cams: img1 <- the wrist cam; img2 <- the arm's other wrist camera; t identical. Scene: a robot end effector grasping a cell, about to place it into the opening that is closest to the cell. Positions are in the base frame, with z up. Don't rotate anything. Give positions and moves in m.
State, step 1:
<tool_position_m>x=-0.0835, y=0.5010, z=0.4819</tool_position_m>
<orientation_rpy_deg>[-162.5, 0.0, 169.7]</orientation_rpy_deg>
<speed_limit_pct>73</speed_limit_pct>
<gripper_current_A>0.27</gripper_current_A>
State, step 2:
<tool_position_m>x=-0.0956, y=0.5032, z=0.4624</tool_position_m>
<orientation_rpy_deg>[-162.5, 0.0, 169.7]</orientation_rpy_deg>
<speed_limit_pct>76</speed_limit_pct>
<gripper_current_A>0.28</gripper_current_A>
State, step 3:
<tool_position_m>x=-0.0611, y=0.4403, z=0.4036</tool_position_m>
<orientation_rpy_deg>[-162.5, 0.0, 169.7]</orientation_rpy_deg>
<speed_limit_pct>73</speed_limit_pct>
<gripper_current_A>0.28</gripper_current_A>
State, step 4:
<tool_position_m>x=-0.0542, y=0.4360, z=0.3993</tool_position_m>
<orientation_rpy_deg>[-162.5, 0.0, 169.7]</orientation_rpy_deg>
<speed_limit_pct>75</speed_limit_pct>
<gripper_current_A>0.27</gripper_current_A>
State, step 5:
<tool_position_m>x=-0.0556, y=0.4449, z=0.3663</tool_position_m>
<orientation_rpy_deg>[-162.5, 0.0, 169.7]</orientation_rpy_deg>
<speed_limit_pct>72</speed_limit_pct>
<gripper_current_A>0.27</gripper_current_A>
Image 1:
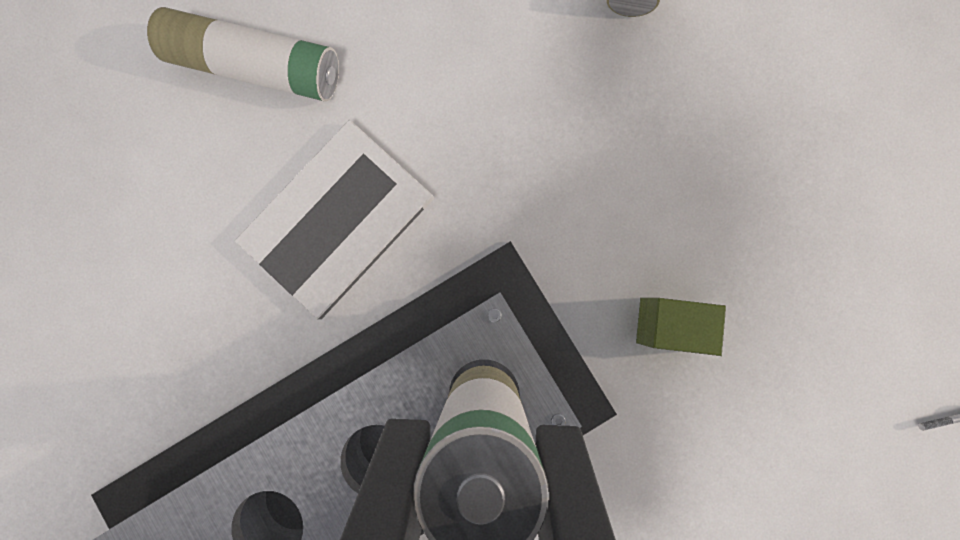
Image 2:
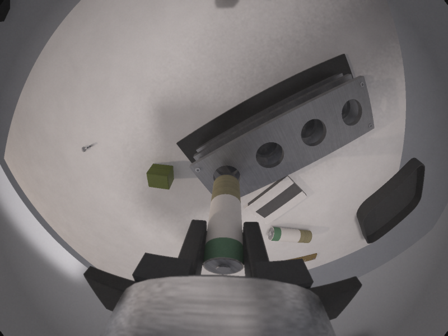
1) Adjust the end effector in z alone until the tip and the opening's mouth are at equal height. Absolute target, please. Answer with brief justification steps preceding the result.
Now at x=-0.0556, y=0.4449, z=0.3663
Move by x=0.0000, y=0.0000, z=-0.0105
x: -0.0556 + 0.0000 = -0.0556
y: 0.4449 + 0.0000 = 0.4449
z: 0.3663 - 0.0105 = 0.3558
=> x=-0.0556, y=0.4449, z=0.3558
